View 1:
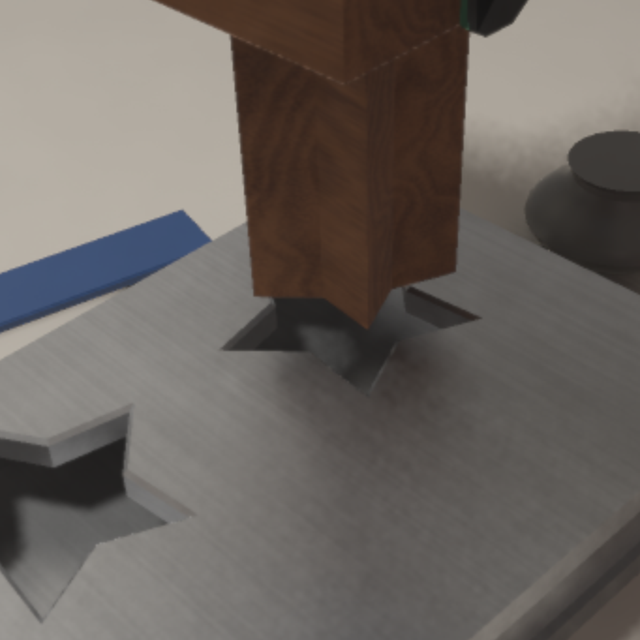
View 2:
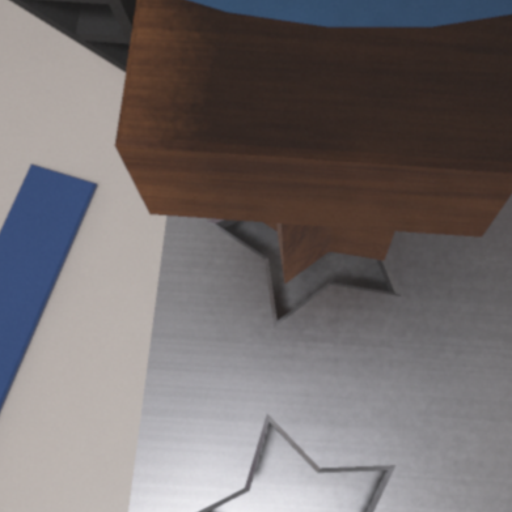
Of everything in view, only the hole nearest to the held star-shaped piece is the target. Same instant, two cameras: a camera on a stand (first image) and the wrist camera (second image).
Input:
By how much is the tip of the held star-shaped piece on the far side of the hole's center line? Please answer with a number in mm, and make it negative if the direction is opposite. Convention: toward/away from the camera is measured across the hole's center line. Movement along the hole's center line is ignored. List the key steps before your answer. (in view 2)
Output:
View 2: tip at (317, 210), hole at (315, 229)
View 1: tip at (349, 269), hole at (344, 308)
Let g be the gap along the axis, d the offset away from view 2's camera, and s the offset to the right in view 2
s ≈ 0.0 mm
In view 2 it looks 4.8 mm out along the axis: 0.35 g + 0.94 d = 4.8
In view 1 it looks 7.7 mm out along the axis: 0.79 g + 0.43 d - 0.44 s = 7.7
Solving: g = 8.7 mm, d = 1.9 mm
Answer: 1.9
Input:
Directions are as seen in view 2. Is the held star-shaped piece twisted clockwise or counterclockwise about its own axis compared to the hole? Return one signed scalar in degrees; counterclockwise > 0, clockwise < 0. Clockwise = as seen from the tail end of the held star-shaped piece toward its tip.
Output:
0
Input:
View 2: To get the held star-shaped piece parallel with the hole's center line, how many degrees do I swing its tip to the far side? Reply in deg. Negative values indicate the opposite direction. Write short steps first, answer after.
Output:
If it were straight, the held star-shaped piece would be seen about 22° from end-on
It's seen about 22° from end-on
Its tail end leans 22 - 22 = 0°
Answer: 0
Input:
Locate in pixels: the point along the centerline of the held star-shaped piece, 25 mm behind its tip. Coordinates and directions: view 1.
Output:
(347, 160)
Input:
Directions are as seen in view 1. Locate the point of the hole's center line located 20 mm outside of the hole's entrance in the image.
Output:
(342, 226)
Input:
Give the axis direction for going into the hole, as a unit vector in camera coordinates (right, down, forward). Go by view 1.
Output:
[0.06, 0.71, 0.70]
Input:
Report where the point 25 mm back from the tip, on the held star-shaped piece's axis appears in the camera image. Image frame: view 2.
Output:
(320, 167)
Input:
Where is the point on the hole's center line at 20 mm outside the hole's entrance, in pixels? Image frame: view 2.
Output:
(317, 199)
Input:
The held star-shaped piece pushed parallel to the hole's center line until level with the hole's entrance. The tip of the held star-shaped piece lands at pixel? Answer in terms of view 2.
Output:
(316, 222)
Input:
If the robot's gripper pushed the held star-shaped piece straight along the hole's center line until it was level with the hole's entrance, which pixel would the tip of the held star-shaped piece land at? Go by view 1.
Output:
(350, 304)
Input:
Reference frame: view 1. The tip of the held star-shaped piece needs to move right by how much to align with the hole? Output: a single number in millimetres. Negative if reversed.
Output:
-1.3
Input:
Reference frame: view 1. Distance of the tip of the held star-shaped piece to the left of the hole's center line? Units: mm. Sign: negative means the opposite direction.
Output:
-1.3
